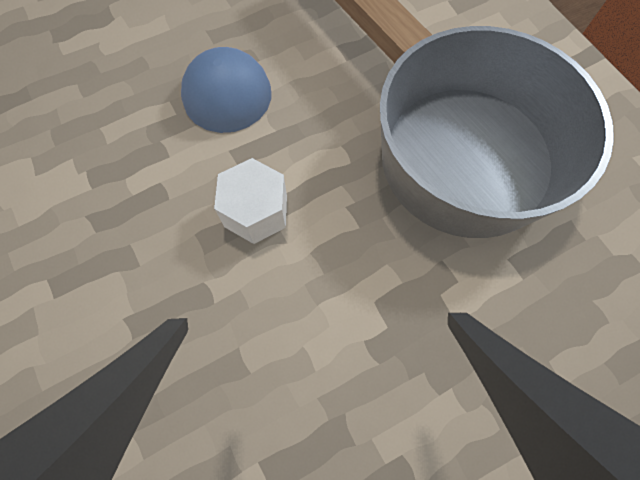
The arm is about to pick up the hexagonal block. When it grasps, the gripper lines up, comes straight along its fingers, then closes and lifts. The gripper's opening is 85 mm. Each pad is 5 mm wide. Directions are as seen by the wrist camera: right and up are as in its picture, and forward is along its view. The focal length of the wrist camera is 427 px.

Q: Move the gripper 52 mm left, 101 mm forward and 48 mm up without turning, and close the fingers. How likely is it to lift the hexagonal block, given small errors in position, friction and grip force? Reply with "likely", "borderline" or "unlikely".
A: likely

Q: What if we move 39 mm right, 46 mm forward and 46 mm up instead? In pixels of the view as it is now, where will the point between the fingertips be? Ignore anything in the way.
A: (407, 194)

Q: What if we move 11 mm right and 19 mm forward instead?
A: (347, 311)

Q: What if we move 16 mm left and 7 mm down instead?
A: (270, 342)
